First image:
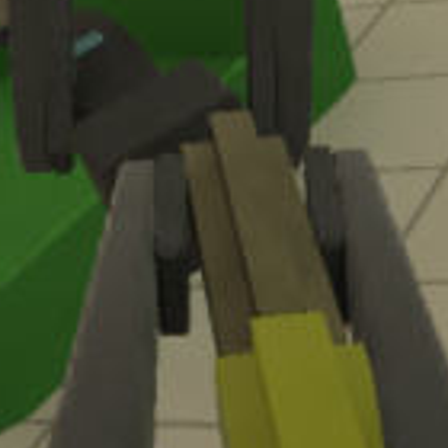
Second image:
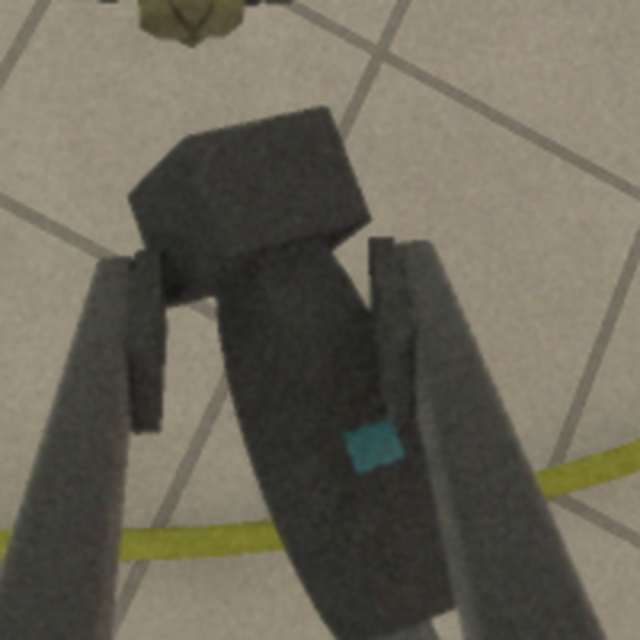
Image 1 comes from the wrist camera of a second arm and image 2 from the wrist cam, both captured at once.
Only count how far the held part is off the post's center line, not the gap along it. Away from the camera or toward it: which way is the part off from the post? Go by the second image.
away

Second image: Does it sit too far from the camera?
Yes.

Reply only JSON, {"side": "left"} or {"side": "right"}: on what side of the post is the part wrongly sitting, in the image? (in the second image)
{"side": "right"}

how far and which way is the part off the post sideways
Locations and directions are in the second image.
1.7 mm right

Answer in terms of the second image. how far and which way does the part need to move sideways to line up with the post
1.7 mm left

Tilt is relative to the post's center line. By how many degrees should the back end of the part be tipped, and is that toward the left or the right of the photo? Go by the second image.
15.2°, toward the left.

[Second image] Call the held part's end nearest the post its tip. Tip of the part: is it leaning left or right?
Left.

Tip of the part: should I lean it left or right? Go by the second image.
Right.
